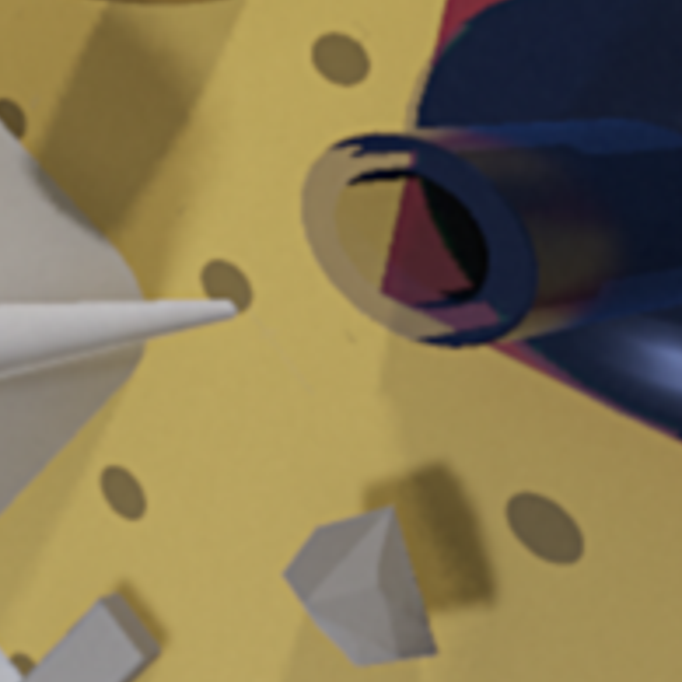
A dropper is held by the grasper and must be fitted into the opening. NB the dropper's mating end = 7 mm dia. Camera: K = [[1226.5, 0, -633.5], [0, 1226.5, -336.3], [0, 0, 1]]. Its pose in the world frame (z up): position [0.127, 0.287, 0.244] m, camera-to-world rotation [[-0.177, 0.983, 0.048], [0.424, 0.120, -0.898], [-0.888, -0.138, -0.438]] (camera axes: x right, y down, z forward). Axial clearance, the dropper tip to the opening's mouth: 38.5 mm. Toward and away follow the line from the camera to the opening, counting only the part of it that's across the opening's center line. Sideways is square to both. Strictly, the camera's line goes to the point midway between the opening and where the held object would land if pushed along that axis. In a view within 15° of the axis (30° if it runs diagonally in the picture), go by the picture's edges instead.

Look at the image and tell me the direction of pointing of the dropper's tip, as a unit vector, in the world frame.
[0.01, 0.01, -1.00]
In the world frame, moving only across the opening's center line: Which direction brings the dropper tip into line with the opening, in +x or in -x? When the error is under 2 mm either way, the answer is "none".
none
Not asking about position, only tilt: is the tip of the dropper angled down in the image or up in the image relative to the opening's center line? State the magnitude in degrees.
Down, 1°
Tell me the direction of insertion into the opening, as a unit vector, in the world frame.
[0.00, 0.00, -1.00]
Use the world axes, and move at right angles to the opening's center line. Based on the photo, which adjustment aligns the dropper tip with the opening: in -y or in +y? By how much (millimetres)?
-y, 5 mm
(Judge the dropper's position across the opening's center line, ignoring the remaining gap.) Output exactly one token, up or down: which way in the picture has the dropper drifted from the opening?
down
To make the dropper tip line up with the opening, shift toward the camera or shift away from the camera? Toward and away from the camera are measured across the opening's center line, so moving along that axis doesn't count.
Away
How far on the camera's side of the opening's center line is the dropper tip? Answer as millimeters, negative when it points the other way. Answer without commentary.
3
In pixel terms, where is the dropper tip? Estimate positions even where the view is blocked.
[227, 309]
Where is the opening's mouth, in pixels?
[408, 237]
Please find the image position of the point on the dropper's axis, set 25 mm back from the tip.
[20, 336]
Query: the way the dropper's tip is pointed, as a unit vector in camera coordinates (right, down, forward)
[0.89, 0.15, 0.43]
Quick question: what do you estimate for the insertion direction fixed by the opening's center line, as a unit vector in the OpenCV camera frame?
[0.89, 0.14, 0.44]
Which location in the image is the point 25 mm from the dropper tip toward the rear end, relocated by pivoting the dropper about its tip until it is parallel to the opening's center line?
[23, 342]
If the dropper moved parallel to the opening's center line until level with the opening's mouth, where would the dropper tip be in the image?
[465, 272]
